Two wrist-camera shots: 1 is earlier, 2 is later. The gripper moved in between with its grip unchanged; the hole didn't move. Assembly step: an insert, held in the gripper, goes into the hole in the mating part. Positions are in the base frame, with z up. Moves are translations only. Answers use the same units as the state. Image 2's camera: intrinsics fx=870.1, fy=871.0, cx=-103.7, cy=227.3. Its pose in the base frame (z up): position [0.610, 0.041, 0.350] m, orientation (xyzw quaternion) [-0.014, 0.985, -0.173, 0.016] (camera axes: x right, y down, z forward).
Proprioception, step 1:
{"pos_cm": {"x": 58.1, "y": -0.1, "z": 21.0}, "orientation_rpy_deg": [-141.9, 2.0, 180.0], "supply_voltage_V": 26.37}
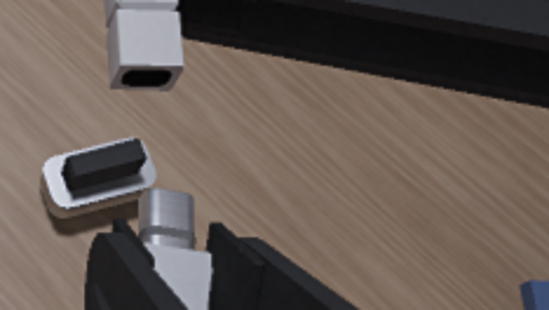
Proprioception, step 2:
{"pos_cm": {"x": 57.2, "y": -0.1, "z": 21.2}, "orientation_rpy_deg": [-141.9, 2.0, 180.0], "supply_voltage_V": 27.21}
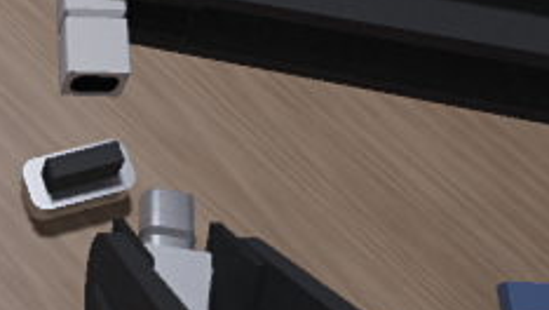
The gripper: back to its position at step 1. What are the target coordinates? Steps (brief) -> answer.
Now at {"x": 57.2, "y": -0.1, "z": 21.2}
Move by {"x": 0.9, "y": 0.0, "z": -0.2}
x: 57.2 + 0.9 = 58.1
y: -0.1 + 0.0 = -0.1
z: 21.2 - 0.2 = 21.0
Answer: {"x": 58.1, "y": -0.1, "z": 21.0}

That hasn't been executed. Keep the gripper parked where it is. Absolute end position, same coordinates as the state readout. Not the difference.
{"x": 57.2, "y": -0.1, "z": 21.2}
